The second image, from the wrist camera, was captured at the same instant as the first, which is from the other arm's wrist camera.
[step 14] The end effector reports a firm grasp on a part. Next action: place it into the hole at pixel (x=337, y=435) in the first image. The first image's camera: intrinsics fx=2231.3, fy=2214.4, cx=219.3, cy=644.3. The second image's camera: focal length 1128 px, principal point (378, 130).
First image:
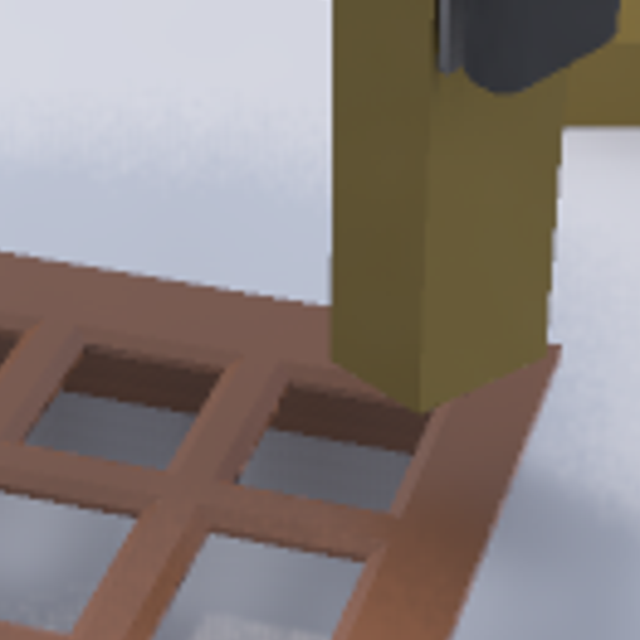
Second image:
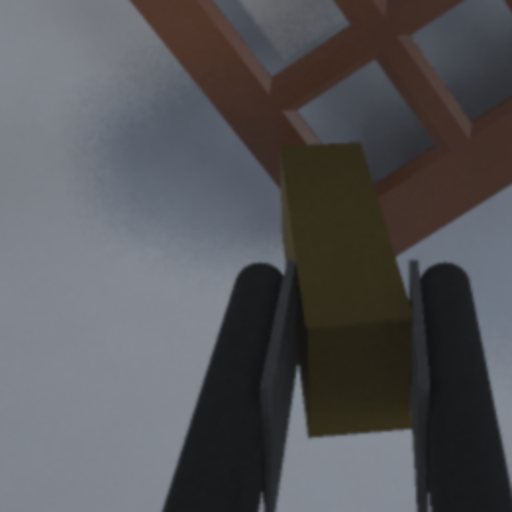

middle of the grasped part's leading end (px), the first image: (437, 360)
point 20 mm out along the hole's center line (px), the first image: (342, 270)
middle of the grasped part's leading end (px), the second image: (320, 189)
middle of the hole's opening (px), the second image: (368, 131)
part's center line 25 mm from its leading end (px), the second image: (336, 266)
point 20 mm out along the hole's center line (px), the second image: (378, 180)
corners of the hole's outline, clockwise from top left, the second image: (296, 113), (375, 61), (437, 148), (360, 197)
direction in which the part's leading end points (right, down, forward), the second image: [-0.14, -0.40, 0.90]
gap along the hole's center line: 11.7 mm
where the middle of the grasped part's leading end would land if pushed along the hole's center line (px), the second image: (317, 160)
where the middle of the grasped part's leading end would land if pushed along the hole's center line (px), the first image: (431, 455)
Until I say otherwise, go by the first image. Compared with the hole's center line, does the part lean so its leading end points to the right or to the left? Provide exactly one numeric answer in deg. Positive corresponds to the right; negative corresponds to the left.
+1
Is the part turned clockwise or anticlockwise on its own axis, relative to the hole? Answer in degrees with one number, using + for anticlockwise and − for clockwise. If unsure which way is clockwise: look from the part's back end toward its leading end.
-34
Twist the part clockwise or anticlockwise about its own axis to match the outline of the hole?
anticlockwise
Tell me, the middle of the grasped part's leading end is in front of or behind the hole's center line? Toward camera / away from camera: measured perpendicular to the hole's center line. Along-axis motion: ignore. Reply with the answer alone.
in front
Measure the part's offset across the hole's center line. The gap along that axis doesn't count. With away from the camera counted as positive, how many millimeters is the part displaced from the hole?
-2.9 mm
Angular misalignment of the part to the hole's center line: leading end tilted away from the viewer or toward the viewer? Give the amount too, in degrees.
3 degrees toward
